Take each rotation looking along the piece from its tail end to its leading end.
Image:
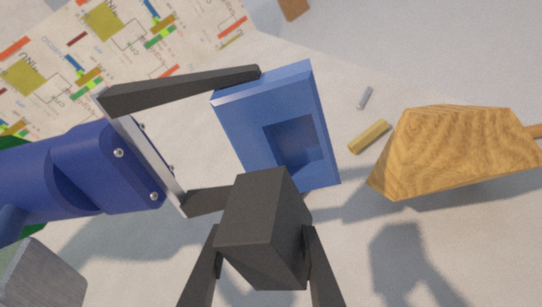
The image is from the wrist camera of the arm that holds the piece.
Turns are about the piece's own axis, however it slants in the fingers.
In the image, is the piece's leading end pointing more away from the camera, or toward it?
Away
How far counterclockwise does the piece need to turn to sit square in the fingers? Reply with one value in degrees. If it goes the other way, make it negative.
-26
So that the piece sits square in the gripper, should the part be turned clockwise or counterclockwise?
Clockwise
